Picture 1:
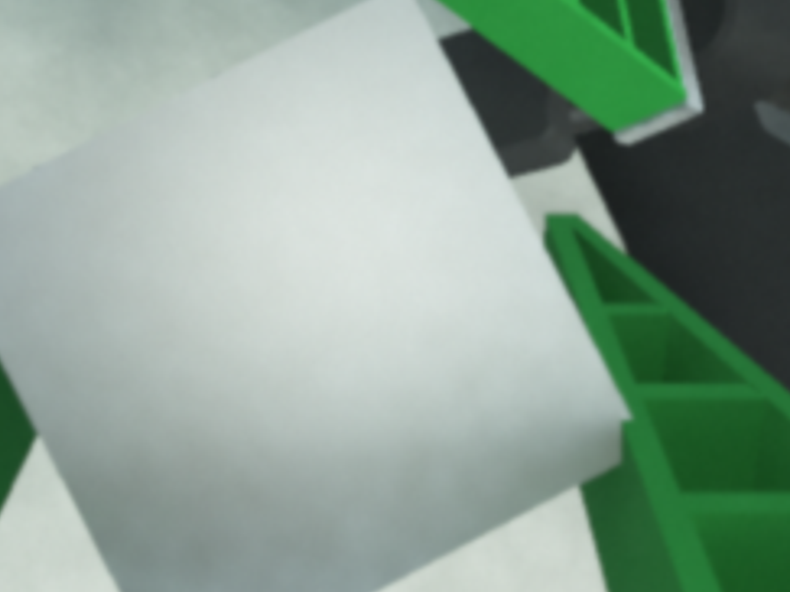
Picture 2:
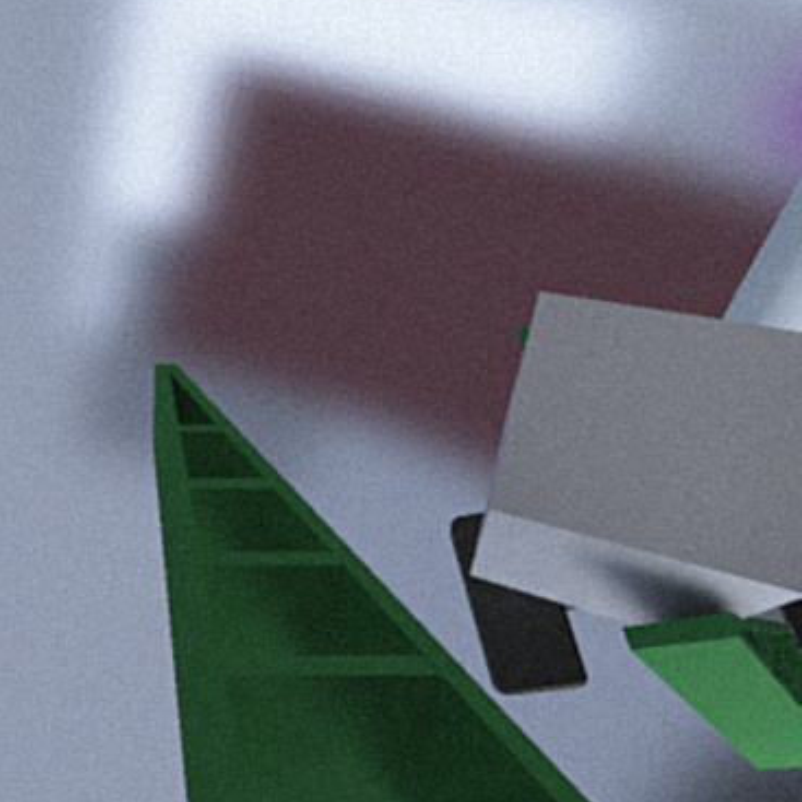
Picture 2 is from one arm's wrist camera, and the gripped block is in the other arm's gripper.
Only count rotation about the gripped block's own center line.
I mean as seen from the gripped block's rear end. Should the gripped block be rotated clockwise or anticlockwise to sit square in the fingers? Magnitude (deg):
27° clockwise
